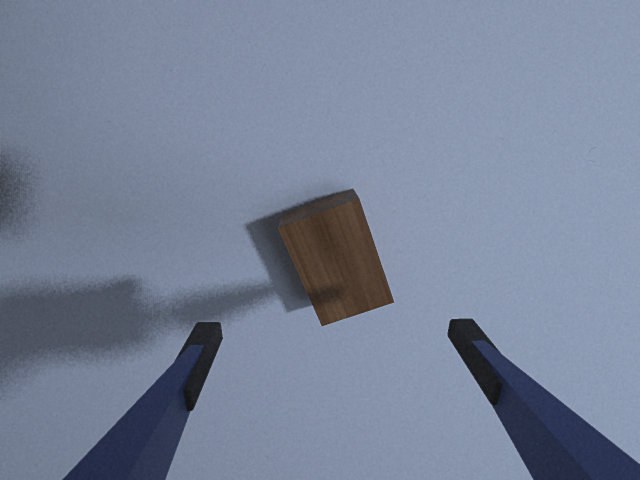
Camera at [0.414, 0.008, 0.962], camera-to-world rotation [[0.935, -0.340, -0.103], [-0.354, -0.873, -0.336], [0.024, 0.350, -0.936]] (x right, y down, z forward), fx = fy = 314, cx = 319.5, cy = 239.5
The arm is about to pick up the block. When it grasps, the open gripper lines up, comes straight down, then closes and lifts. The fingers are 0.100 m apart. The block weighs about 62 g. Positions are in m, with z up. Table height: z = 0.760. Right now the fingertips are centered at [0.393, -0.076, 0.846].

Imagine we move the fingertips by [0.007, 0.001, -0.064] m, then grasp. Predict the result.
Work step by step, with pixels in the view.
Open fingertips: [258, 262] and [417, 261]
Their height above the table: 0.022 m
Way in: clear.
The fingers overlap it by 0.006 m from their tips.
Width at the pads: 0.055 m
Once gripped, the pads press on it about 20° from head-on.
Weight: about 62 g
Center of mass: [337, 257], 0.002 m horizontally from the middle of where it's gripped
The pads can hold that.
Answer: It's held firmly, and lifts cleanly.

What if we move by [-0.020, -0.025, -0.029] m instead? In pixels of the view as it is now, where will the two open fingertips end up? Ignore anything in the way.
[224, 344] and [401, 342]

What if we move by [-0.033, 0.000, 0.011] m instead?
[144, 371] and [383, 367]

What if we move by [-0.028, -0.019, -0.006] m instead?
[192, 371] and [397, 368]

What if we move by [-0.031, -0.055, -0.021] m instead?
[227, 399] and [401, 396]

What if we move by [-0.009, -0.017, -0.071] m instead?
[250, 288] and [398, 286]

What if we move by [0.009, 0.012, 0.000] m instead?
[228, 301] and [462, 299]

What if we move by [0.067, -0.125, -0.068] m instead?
[402, 376] and [533, 374]

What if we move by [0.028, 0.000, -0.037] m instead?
[287, 271] and [470, 270]
